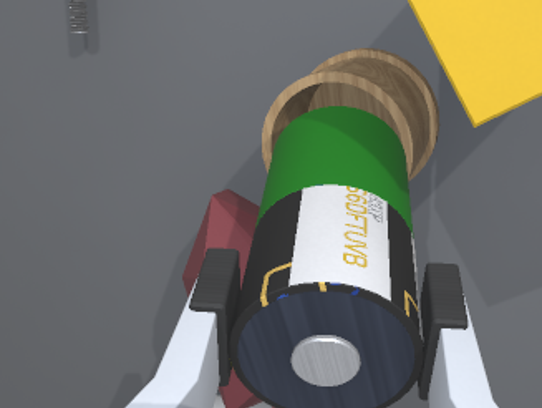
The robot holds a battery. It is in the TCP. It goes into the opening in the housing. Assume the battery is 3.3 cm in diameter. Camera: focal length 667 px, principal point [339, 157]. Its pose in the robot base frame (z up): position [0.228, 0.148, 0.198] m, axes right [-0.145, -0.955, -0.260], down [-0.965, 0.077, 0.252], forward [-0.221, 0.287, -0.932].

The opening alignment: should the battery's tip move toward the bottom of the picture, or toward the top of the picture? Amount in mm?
Up, 1.7 mm
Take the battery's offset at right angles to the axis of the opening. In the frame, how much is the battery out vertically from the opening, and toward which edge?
1.7 mm, toward the bottom edge
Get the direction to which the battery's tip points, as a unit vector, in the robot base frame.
[0.31, 0.17, -0.94]
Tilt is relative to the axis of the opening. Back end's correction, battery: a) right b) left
b
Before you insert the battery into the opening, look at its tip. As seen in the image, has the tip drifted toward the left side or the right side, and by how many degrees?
The left side, 12 degrees
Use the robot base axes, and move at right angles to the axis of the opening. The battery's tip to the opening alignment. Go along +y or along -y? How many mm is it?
+y, 2.8 mm
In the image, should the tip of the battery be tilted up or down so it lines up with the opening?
down
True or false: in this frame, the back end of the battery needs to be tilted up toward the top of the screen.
True
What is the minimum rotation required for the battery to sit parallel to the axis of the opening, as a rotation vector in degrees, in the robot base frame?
[-10, 18, 0]
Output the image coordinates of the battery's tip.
[339, 165]
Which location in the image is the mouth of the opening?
[335, 150]
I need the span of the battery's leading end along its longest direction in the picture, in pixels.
134 px
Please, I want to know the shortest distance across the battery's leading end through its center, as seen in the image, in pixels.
113 px
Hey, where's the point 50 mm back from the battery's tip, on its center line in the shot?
[329, 311]
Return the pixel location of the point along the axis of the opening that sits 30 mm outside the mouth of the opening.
[297, 183]
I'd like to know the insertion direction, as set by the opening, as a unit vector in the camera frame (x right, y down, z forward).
[0.26, -0.25, 0.93]
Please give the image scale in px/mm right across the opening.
3.8
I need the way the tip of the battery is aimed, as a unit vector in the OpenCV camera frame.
[0.04, -0.52, 0.85]
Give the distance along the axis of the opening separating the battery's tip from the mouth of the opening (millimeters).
7.5 mm
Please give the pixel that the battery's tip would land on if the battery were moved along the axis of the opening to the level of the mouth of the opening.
[346, 157]
